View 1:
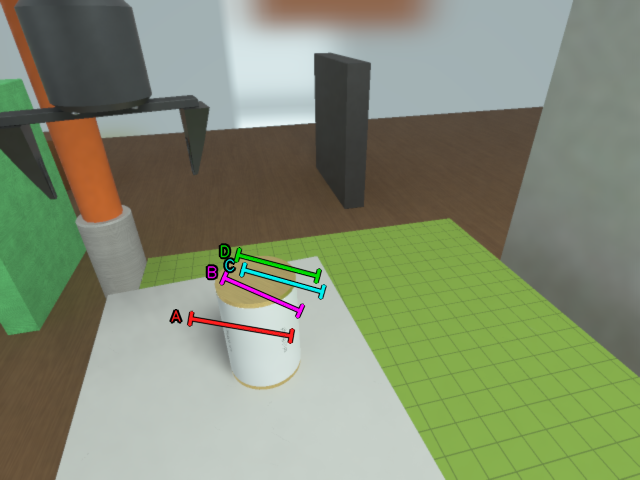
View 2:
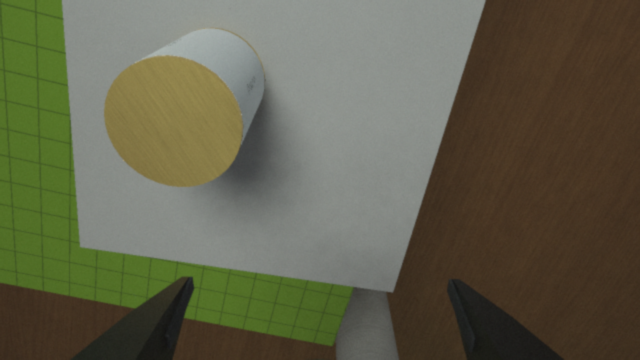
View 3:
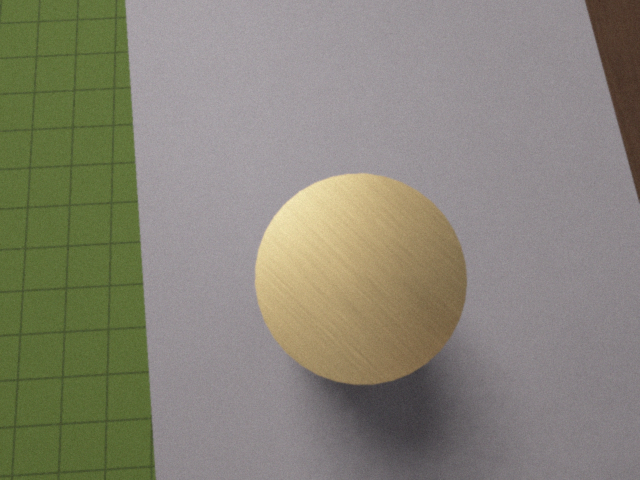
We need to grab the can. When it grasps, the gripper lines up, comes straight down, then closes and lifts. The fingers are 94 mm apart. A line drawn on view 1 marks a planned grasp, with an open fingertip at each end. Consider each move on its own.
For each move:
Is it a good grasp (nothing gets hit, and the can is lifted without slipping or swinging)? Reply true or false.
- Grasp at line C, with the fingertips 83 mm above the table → false
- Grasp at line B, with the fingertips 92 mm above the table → true
